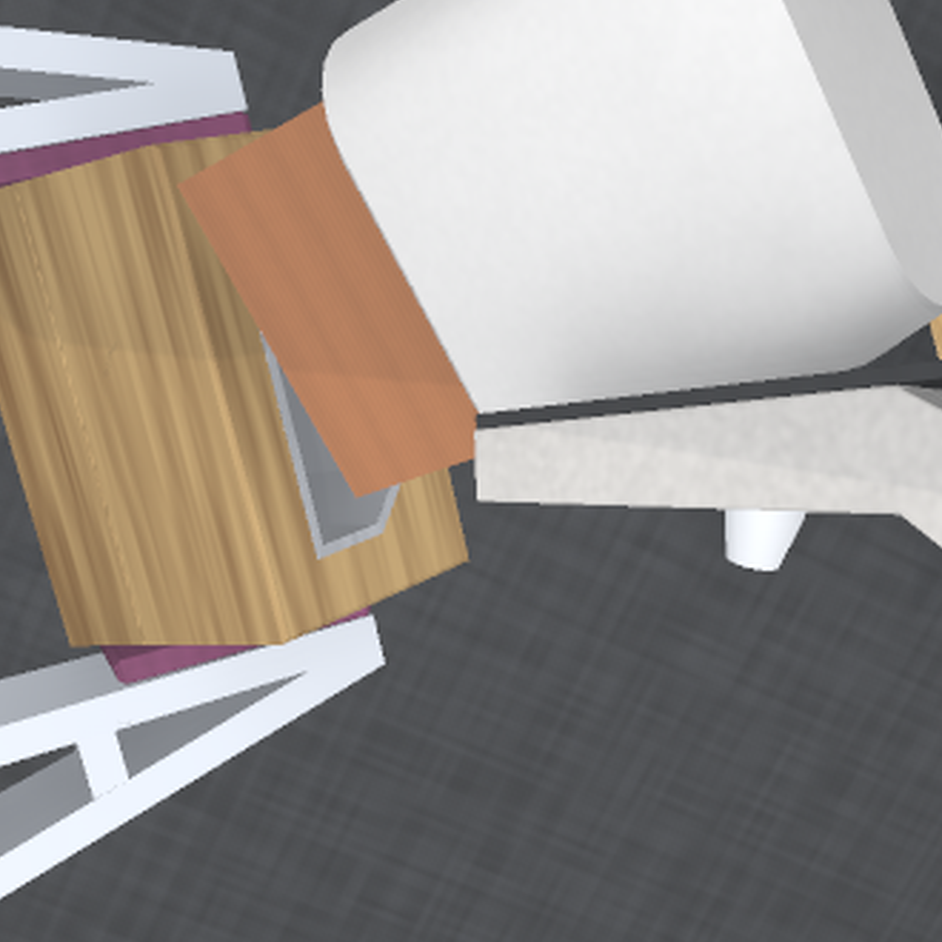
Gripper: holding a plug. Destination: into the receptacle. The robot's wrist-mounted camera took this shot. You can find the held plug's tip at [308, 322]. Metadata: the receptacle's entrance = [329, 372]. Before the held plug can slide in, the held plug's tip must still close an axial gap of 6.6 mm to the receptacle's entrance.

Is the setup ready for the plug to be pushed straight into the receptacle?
Not yet. Swing the plug's back end 10 degrees down in the image, pivoting on its tip. Roll it 12 degrees clockwise, as seen from its back end. Shift the plug 3.8 mm down in the image and 7.4 mm away from the camera. Then push it straight in.

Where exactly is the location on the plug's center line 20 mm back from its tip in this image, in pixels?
[516, 227]

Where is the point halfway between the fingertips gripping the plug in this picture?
[574, 185]

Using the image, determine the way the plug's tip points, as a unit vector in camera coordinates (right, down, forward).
[-0.76, 0.18, 0.62]

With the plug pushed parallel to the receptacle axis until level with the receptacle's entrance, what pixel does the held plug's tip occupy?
[244, 333]

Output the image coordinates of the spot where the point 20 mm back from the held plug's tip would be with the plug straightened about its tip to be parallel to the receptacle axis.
[530, 284]
